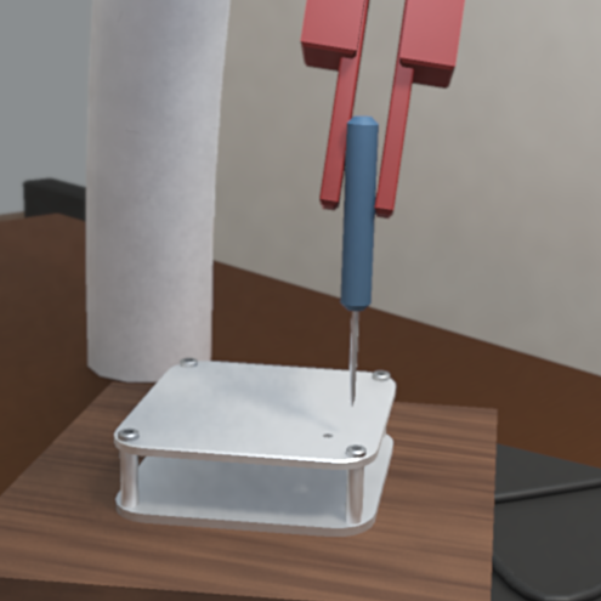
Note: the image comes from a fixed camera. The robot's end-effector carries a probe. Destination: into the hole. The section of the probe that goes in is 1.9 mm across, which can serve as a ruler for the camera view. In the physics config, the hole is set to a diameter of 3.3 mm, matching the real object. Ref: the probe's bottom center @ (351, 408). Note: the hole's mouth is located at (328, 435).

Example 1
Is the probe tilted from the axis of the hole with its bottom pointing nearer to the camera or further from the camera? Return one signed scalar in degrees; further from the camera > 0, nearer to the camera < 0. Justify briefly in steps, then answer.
If it were straight, the probe would be seen about 68° from end-on
It's seen about 72° from end-on
Its top leans 72 - 68 = 4° further from the camera, so its bottom points nearer to the camera
=> -4
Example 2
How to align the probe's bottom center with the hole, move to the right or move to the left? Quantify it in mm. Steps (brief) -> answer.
Bottom at (351, 408), hole at (328, 435)
Gap along the axis ≈ 8.8 mm
Pushed straight in, it lands at (350, 436)
Its miss has a component of 22.7 px to the right
Scale that way ≈ 3.42 px/mm
Offset = 22.7 / 3.42 = 6.6 mm
=> left, 6.6 mm
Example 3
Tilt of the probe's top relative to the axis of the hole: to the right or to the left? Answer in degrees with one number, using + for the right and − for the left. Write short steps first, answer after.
Bottom at (351, 408)
50 mm back along its center line: (358, 239)
If it were straight, that would be at (357, 241)
The difference has a component of 1.0 px to the right
At about 3.57 px/mm, that's 1.0 / 3.57 = 0.3 mm
Its top leans asin(0.3 / 50) = 0° that way
=> 0
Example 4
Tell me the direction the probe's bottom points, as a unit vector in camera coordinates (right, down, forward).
[-0.06, 0.97, 0.22]
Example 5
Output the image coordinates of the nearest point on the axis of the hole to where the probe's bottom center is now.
(328, 407)
